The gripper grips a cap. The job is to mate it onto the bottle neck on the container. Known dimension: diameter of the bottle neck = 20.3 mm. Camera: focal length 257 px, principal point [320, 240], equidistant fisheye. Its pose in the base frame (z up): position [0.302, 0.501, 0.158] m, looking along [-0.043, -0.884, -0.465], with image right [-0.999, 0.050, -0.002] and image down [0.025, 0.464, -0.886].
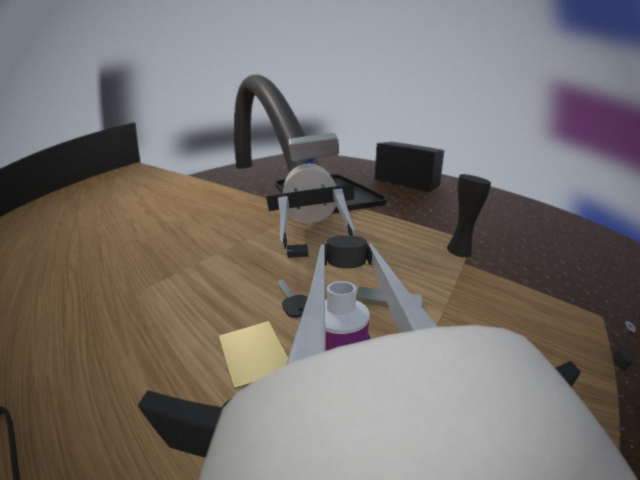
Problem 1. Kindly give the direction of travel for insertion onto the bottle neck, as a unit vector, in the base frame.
[0.00, 0.17, -0.99]

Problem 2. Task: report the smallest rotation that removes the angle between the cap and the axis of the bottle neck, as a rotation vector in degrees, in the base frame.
[0, 0, 0]

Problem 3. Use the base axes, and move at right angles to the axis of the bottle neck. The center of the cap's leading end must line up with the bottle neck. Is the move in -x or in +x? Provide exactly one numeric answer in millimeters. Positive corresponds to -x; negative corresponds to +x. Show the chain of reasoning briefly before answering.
Move right ≈ -2.7 mm, along [-0.99, 0.14, 0.03]
Move away from the camera ≈ 5.4 mm, along [-0.15, -0.97, -0.17]
x: -2.7 × -0.99 + 5.4 × -0.15 = 1.9 mm
Final answer: -1.9

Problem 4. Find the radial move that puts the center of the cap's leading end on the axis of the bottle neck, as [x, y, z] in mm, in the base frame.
[1.9, -5.7, -1.0]

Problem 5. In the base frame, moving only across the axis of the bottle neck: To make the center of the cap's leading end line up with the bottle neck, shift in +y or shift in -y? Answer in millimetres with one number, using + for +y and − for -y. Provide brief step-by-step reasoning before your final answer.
Move right ≈ -2.7 mm, along [-0.99, 0.14, 0.03]
Move away from the camera ≈ 5.4 mm, along [-0.15, -0.97, -0.17]
y: -2.7 × 0.14 + 5.4 × -0.97 = -5.6 mm
Final answer: -5.6

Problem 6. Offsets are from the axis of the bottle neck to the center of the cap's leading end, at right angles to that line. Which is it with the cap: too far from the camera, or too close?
Too close to the camera, 5.4 mm.

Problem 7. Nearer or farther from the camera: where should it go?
farther

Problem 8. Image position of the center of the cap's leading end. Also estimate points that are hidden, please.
[346, 260]

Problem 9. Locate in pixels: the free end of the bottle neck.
[341, 287]

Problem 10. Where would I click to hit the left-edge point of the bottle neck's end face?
[327, 287]

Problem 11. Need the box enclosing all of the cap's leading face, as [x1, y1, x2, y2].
[326, 253, 366, 268]

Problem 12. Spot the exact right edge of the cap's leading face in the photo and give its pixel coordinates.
[366, 261]

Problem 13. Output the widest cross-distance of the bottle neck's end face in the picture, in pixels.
29 px

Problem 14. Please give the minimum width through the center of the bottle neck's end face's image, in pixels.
14 px

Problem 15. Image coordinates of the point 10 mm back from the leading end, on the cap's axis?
[346, 245]

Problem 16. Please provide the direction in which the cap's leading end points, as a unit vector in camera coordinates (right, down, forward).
[0.02, 0.95, 0.30]

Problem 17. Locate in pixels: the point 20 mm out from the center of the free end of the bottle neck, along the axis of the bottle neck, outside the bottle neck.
[342, 260]

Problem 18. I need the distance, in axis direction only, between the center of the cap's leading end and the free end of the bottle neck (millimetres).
22.4 mm

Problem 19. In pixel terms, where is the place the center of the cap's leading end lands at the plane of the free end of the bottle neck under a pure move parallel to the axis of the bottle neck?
[345, 291]

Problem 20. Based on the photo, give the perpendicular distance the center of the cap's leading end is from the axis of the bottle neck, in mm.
6.1 mm
